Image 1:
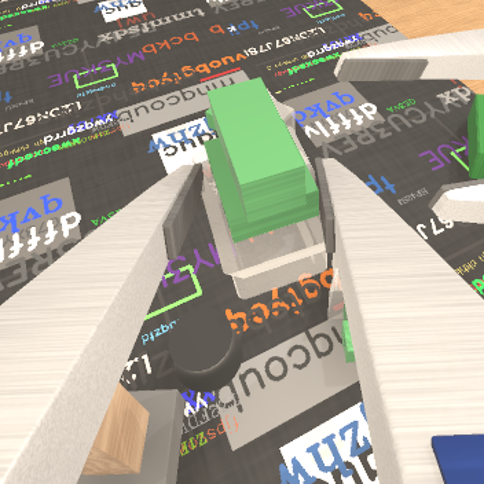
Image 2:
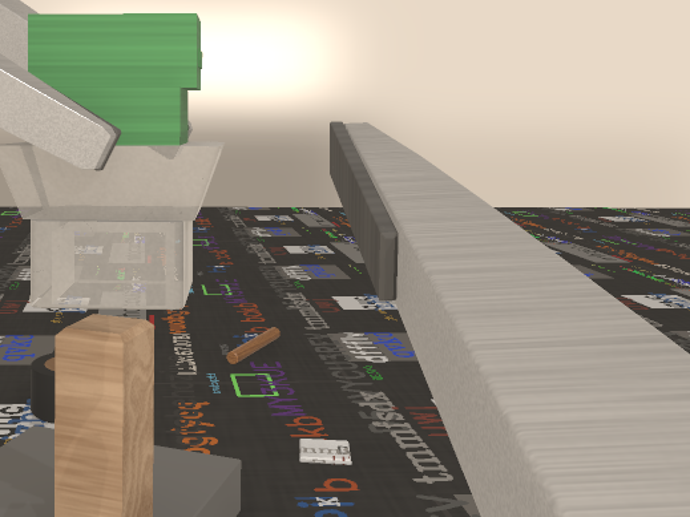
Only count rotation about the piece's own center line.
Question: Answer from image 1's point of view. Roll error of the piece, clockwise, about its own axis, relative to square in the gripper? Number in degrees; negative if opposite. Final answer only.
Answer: -18
